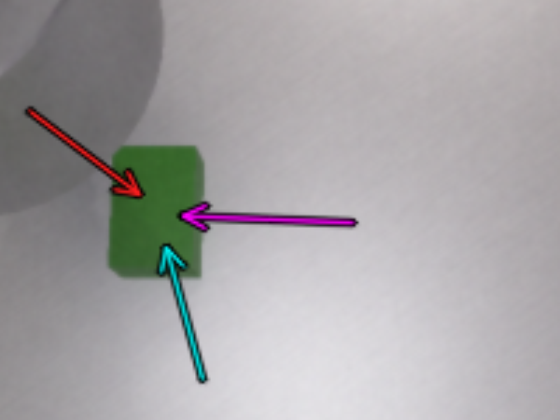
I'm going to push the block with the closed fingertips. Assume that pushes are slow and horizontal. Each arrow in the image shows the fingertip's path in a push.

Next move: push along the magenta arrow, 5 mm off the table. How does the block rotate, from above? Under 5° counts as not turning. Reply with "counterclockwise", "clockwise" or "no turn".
no turn
